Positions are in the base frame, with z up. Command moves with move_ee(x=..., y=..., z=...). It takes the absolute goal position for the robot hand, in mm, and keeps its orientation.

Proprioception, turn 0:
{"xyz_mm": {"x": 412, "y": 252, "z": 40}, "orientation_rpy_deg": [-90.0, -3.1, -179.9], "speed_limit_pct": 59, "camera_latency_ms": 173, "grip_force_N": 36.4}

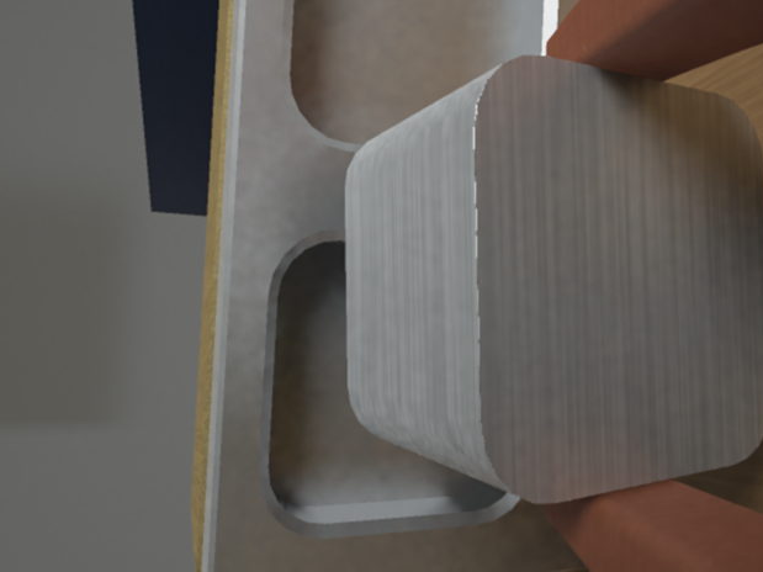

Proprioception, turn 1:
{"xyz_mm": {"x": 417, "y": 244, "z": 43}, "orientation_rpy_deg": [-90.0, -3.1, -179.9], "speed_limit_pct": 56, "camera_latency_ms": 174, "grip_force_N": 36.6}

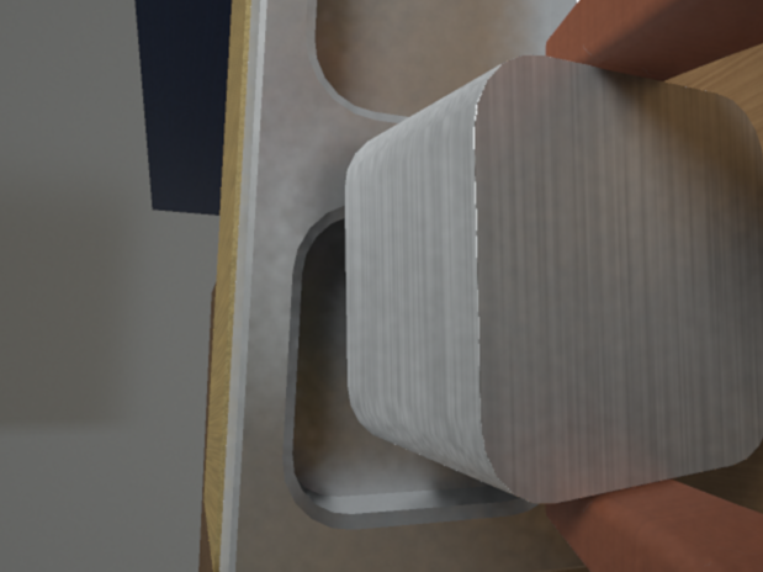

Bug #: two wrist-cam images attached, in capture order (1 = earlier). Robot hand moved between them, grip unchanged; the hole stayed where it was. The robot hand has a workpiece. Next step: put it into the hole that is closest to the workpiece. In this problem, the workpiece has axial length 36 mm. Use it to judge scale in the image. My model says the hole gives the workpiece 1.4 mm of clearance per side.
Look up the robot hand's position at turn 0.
{"x": 412, "y": 252, "z": 40}
